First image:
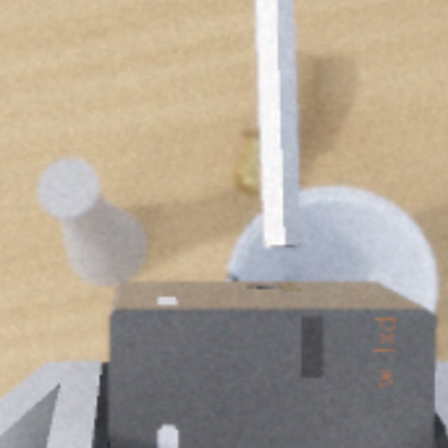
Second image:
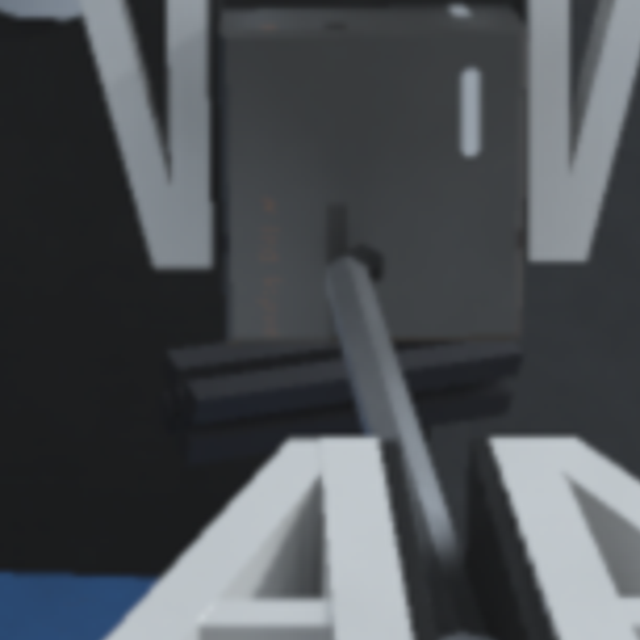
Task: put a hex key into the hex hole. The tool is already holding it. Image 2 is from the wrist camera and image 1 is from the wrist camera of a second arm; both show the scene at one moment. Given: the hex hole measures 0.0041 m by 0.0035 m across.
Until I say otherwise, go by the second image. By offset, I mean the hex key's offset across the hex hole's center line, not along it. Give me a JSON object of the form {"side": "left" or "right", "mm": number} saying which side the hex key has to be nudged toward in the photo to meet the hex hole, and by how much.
{"side": "right", "mm": 2}
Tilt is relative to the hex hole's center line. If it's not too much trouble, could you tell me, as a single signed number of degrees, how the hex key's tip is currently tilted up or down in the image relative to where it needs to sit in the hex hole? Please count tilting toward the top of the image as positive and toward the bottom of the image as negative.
+2°
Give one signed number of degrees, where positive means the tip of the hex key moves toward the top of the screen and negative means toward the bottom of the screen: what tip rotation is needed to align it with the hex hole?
-2
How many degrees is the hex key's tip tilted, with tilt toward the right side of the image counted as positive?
-3°
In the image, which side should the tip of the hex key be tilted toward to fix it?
Right
